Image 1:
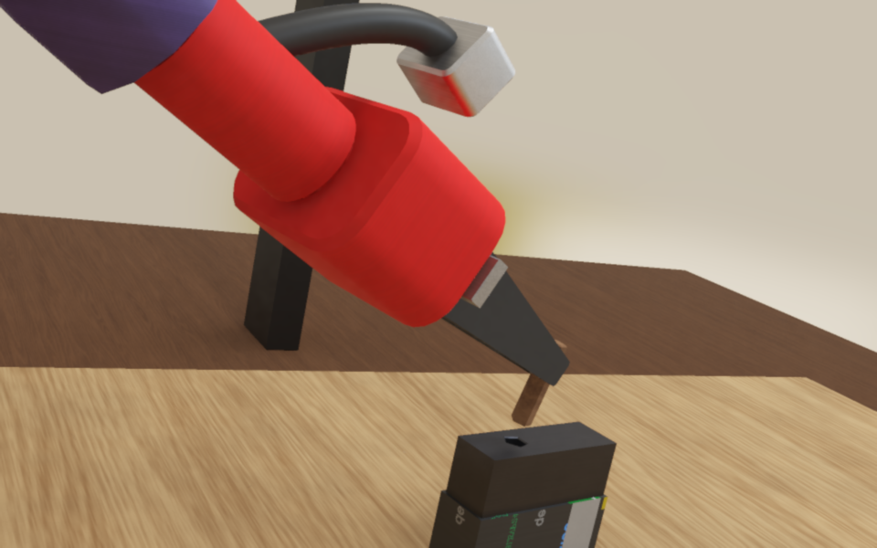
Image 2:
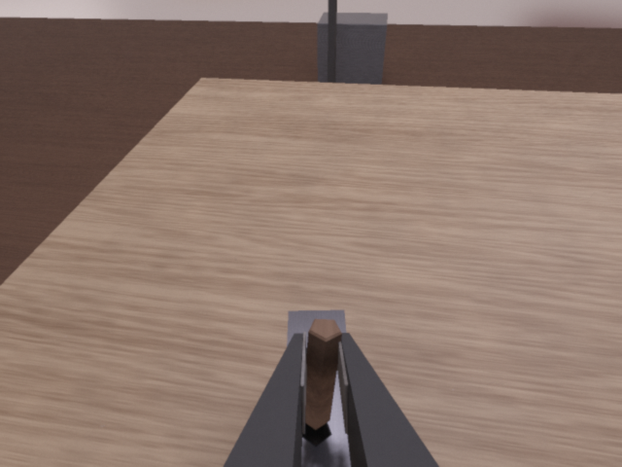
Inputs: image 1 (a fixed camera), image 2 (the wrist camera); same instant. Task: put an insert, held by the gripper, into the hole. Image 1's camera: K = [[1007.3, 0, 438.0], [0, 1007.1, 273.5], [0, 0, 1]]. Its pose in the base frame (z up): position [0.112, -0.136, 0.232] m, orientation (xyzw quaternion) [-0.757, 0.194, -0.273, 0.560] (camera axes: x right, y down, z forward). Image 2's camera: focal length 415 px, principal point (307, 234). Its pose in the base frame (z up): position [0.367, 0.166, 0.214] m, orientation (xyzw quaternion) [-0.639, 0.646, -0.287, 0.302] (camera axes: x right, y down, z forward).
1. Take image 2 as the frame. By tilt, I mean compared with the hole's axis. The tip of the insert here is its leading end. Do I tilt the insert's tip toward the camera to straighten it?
No.
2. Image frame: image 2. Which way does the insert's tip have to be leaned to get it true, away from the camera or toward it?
Away
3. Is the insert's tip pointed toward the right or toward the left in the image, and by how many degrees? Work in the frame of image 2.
Toward the left, 5°
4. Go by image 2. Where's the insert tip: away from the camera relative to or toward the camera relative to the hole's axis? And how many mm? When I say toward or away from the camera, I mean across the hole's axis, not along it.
0.0 mm
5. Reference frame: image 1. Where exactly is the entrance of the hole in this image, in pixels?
(515, 441)
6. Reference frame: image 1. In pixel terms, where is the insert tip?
(519, 422)
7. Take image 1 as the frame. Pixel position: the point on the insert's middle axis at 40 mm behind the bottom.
(555, 344)
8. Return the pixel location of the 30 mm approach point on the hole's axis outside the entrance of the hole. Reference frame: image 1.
(529, 381)
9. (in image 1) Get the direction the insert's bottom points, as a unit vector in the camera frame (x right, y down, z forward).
[-0.40, 0.90, 0.16]
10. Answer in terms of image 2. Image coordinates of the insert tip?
(315, 417)
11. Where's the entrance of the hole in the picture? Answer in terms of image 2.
(315, 429)
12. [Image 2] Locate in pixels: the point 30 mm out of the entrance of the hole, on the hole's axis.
(314, 387)
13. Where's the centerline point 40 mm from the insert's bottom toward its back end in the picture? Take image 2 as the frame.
(324, 331)
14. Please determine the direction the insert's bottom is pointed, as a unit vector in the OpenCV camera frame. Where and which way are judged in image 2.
[-0.06, 0.87, 0.49]
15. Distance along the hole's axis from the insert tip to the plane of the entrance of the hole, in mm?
9.6 mm
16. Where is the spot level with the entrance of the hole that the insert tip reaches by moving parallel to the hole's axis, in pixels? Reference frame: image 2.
(315, 429)
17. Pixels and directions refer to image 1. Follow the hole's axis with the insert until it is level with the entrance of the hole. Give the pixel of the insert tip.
(515, 441)
